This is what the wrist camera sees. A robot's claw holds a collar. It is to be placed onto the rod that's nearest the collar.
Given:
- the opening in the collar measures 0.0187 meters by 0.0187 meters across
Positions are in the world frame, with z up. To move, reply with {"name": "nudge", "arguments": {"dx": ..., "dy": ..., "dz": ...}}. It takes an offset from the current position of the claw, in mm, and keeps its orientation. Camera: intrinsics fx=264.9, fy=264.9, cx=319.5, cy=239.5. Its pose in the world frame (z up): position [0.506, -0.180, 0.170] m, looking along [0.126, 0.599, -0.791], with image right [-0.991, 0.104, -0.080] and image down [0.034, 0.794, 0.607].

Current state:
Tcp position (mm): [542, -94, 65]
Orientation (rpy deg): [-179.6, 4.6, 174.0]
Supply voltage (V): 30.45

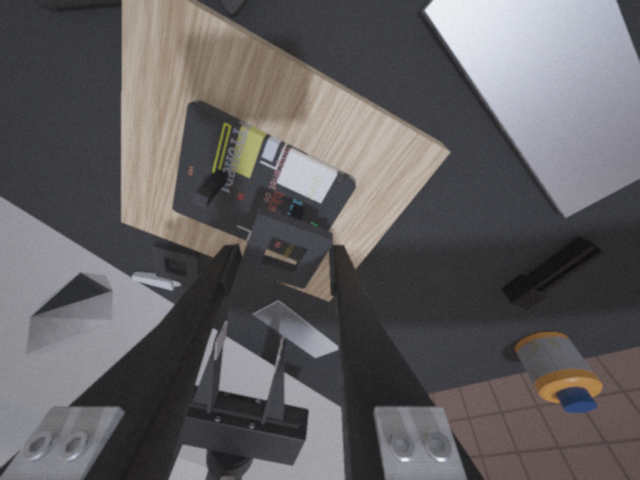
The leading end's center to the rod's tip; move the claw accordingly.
{"name": "nudge", "arguments": {"dx": -1, "dy": -2, "dz": -6}}
